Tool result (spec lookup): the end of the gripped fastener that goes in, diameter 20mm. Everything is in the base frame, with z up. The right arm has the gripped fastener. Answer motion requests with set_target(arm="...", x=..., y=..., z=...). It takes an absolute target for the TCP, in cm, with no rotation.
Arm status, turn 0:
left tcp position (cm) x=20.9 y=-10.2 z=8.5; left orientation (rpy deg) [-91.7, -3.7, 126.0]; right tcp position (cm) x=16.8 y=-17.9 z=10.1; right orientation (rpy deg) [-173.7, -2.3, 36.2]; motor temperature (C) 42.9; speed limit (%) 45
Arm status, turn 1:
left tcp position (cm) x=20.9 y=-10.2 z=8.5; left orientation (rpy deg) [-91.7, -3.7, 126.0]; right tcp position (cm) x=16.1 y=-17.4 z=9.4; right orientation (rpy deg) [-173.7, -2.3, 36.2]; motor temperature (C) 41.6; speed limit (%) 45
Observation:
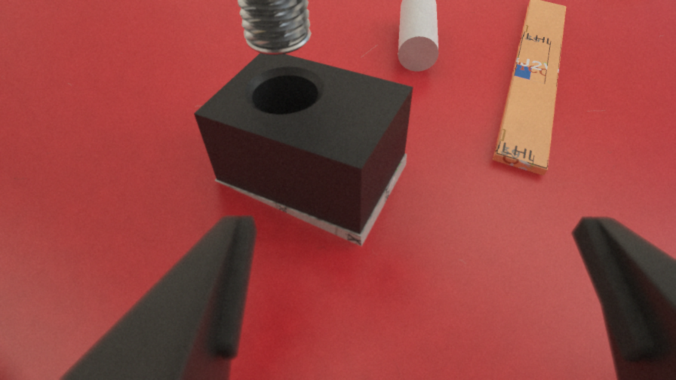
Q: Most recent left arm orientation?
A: [-91.7, -3.7, 126.0]
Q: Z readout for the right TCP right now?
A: 9.4 cm
